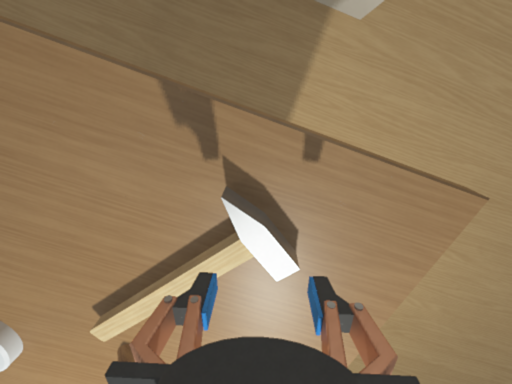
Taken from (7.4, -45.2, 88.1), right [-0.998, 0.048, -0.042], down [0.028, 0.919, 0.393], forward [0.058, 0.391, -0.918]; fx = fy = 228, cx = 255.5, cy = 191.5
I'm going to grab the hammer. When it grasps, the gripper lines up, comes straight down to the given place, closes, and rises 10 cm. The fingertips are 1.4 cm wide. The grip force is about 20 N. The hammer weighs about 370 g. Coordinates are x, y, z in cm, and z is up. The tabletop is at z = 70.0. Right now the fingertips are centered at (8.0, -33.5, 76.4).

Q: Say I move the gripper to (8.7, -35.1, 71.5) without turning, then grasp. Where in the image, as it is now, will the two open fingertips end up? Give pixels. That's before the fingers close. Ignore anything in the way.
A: (218, 223) and (290, 225)

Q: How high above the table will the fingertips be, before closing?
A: 1.5 cm

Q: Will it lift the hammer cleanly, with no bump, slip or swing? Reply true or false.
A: true

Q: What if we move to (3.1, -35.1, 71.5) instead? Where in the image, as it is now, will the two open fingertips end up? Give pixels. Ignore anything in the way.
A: (284, 222) and (358, 224)

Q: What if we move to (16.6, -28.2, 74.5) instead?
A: (131, 312) and (201, 315)

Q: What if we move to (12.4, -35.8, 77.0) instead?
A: (141, 260) and (239, 263)

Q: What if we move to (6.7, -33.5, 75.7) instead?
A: (238, 273) and (325, 276)
